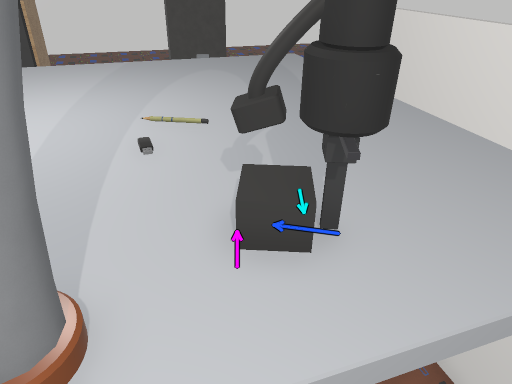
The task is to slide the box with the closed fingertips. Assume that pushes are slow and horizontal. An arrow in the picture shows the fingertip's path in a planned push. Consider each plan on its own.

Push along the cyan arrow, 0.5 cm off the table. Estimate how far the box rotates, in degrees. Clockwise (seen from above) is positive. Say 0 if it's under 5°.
12

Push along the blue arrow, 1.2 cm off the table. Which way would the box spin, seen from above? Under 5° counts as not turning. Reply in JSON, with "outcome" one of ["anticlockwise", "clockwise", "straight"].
{"outcome": "clockwise"}

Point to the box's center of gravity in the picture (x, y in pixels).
[275, 205]
